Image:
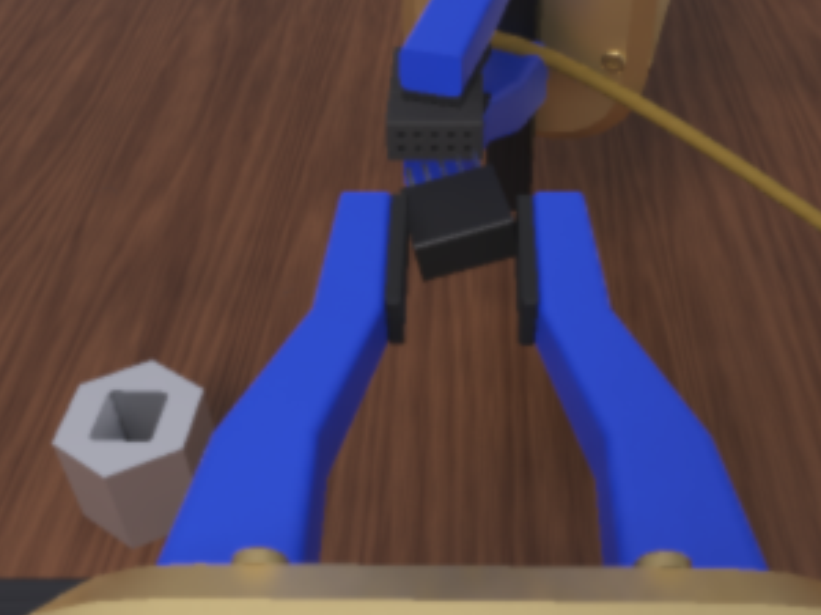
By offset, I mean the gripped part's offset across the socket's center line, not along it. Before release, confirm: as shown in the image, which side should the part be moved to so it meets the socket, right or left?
Left

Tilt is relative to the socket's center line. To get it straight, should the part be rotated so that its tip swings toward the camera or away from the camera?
Toward the camera

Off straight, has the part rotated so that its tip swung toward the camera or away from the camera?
Away from the camera

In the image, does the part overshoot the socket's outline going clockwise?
No.

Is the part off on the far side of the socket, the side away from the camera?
Yes

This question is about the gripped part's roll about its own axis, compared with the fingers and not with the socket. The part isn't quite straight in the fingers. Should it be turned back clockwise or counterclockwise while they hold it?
It should be turned back clockwise, 12 degrees.

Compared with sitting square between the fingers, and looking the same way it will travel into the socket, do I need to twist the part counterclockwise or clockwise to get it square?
clockwise

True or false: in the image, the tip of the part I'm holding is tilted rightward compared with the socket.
False

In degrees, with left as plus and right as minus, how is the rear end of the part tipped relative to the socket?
-9°
